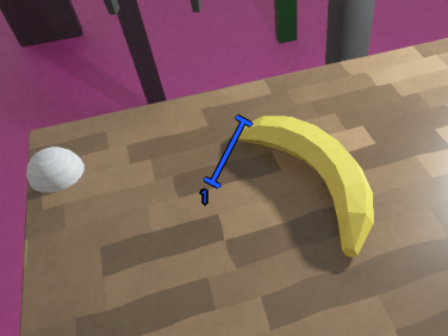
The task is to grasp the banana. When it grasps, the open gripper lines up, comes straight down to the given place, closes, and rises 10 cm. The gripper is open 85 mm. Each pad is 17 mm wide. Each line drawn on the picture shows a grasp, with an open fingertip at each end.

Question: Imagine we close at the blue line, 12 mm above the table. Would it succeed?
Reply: No
